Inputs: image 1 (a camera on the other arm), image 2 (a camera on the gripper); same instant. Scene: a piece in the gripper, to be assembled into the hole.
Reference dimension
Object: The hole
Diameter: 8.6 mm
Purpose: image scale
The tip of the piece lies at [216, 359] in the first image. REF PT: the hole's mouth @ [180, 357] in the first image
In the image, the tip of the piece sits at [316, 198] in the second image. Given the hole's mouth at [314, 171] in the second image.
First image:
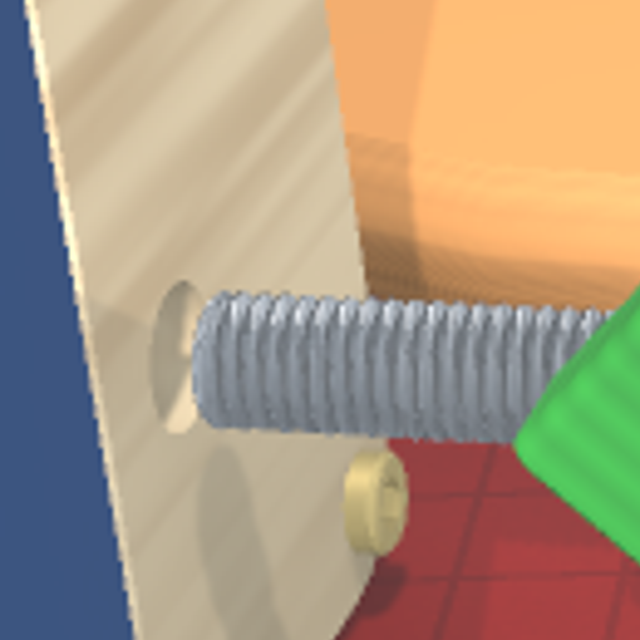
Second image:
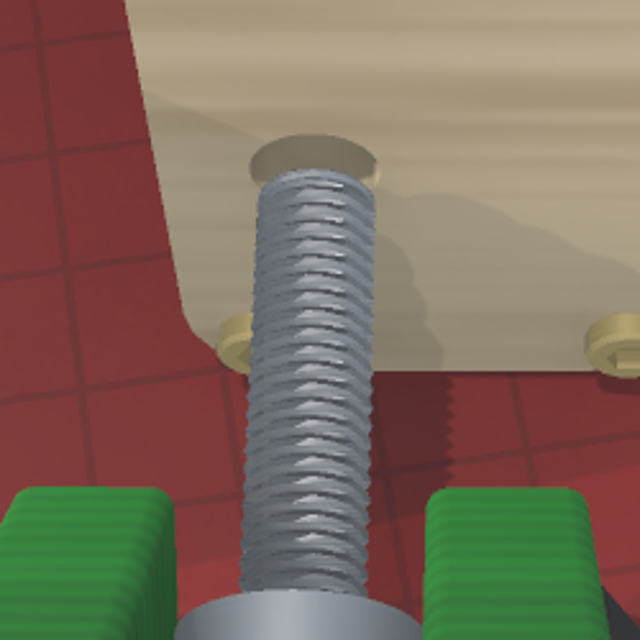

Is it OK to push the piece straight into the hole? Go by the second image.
Yes. It's lined up and straight, so slide it straight in.
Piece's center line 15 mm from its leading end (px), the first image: [467, 372]
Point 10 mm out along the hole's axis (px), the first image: [347, 364]
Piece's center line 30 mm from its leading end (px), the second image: [301, 621]
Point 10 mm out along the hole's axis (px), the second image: [311, 302]
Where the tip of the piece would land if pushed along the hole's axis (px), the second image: [317, 172]
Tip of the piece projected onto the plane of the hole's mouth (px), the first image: [182, 358]
